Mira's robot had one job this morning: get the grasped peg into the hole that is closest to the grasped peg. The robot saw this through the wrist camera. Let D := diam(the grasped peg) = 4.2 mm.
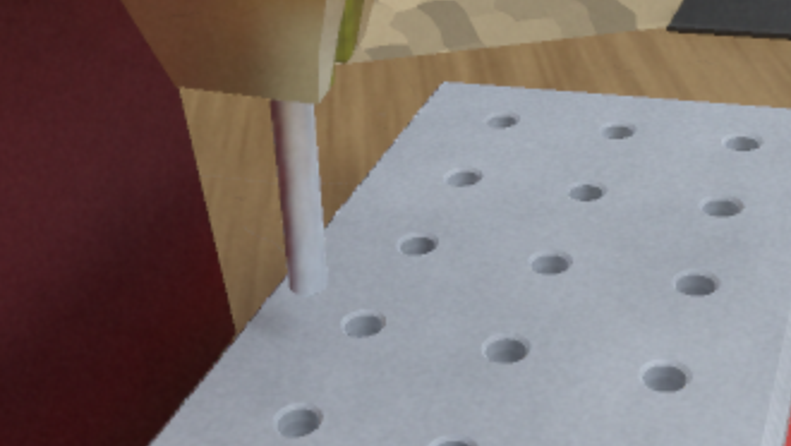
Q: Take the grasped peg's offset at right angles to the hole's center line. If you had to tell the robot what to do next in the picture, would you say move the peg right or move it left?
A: I'd say move it right.
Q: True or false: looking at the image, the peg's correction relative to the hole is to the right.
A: True
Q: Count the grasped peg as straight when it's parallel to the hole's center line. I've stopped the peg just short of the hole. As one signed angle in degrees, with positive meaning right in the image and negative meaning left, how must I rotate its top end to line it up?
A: -4°
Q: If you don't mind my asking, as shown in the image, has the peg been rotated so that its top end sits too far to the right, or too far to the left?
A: Its top end sits 4° too far to the right.
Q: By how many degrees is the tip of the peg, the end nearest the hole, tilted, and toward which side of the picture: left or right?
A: 4° to the left
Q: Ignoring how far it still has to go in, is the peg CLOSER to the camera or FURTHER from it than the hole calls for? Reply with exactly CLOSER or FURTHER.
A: CLOSER
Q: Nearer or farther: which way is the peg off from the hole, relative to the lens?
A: Nearer
